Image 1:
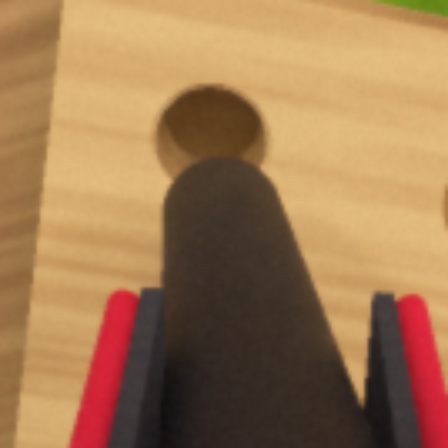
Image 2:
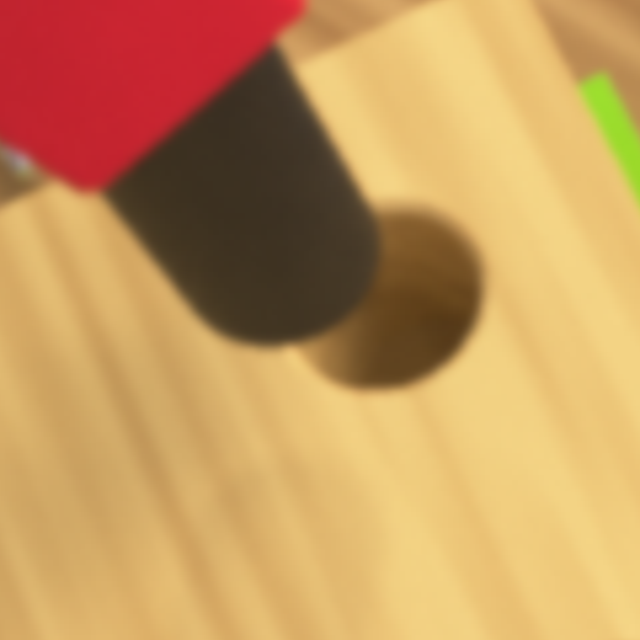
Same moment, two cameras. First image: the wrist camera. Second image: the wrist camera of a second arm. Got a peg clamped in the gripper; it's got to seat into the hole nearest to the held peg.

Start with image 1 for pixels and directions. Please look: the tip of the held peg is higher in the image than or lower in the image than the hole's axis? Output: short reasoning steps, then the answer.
Leading end at (222, 215), hole at (210, 144)
Gap along the axis ≈ 21.7 mm
Pushed straight in, it lands at (223, 177)
Its miss has a component of 33.2 px down in the image
Scale that way ≈ 5.86 px/mm
Offset = 33.2 / 5.86 = 5.7 mm
Answer: Lower
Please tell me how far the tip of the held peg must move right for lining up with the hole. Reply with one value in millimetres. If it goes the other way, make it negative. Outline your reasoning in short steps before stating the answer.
Leading end at (222, 215), hole at (210, 144)
Gap along the axis ≈ 21.7 mm
Pushed straight in, it lands at (223, 177)
Its miss has a component of 11.6 px right
Scale that way ≈ 5.97 px/mm
Offset = 11.6 / 5.97 = 1.9 mm
Answer: -1.9
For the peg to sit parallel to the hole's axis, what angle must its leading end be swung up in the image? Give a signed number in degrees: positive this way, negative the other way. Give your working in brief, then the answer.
Leading end at (222, 215)
50 mm back along its center line: (249, 358)
If it were straight, that would be at (218, 359)
The difference has a component of 0.2 px down in the image
At about 8.85 px/mm, that's 0.2 / 8.85 = 0.0 mm
Its back end leans asin(0.0 / 50) = 0° that way
Answer: 0
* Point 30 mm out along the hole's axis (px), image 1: (206, 194)
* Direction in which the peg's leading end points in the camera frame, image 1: [-0.12, -0.39, 0.91]
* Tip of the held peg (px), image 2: (277, 251)
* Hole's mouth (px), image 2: (381, 296)
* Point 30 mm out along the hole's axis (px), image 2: (292, 155)
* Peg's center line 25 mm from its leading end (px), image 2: (199, 135)
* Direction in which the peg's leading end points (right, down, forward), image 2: [0.03, 0.31, 0.95]
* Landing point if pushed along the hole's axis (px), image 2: (343, 347)
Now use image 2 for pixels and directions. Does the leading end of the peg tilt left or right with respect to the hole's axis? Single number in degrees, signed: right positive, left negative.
-2
